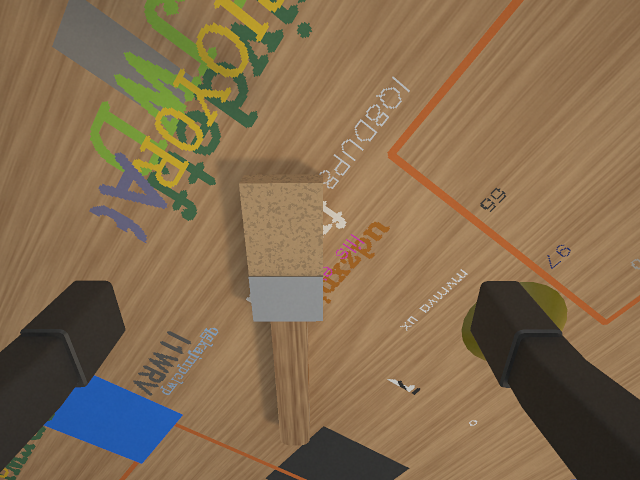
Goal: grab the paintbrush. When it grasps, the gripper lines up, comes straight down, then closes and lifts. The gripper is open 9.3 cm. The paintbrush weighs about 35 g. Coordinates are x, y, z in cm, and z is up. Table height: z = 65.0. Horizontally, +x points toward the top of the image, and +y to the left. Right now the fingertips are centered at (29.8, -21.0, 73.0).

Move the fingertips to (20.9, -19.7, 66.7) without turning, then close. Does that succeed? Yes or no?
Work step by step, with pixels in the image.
Open fingertips: (195, 371) and (373, 371)
Their height above the table: 1.7 cm
Way in: clear.
Between the pads: nothing. They close 0.5 cm short of it.
Answer: No

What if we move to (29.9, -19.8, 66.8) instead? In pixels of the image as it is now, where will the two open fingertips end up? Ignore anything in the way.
(163, 211) and (390, 212)

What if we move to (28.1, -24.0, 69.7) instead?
(256, 289) and (513, 289)

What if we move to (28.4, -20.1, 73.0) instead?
(98, 348) and (432, 349)

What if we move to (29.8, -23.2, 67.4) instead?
(242, 220) and (476, 221)

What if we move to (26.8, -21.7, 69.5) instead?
(199, 314) and (442, 315)

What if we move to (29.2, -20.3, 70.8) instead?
(135, 281) and (424, 282)

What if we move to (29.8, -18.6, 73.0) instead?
(27, 306) and (382, 307)

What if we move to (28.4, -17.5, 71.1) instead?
(50, 305) and (336, 305)
